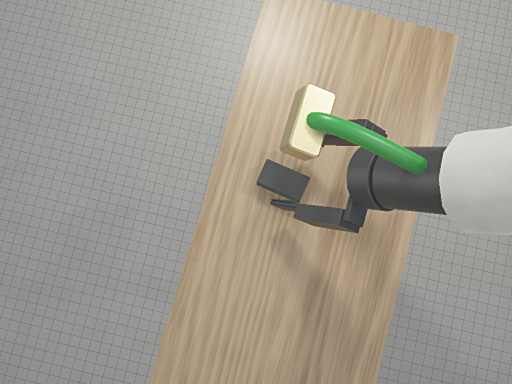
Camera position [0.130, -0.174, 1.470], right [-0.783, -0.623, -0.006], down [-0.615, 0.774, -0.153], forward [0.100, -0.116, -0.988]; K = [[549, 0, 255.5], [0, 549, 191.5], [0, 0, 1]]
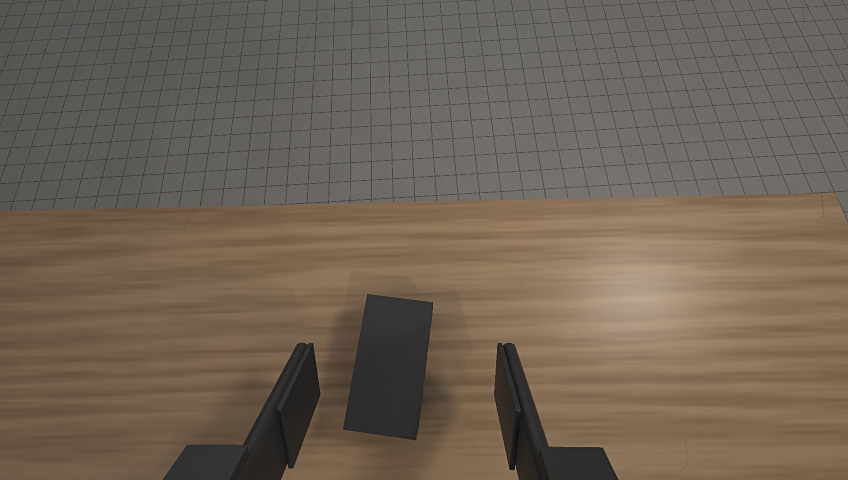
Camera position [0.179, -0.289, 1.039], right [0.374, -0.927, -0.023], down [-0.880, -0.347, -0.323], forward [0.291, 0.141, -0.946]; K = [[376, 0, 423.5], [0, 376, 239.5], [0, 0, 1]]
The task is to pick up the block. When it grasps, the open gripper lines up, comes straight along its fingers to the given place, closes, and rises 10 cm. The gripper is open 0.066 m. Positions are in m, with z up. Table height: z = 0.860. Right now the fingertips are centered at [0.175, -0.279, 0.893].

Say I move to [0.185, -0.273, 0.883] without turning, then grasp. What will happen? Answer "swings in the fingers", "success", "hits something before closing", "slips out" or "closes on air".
success

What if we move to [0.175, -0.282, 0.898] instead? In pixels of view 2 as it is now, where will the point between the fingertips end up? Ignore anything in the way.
[412, 372]

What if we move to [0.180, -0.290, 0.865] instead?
[437, 368]

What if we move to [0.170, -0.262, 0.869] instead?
[368, 364]

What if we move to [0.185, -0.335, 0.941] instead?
[624, 418]

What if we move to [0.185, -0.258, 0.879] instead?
[370, 325]
